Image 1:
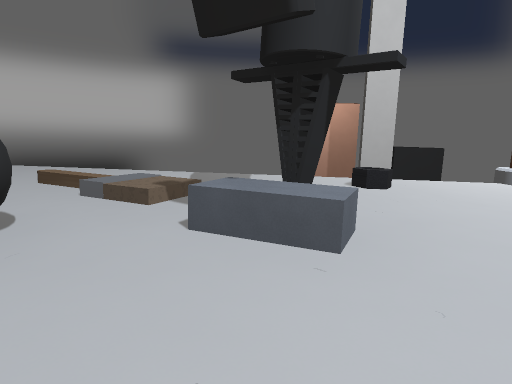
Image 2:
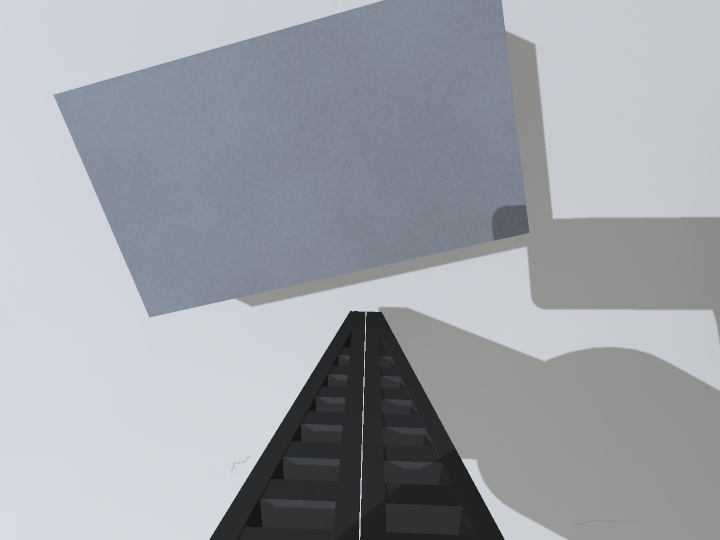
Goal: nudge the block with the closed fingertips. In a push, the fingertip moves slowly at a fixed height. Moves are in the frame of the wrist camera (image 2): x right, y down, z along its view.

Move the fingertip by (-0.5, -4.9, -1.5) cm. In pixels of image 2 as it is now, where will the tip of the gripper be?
(341, 131)

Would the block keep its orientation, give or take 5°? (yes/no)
no
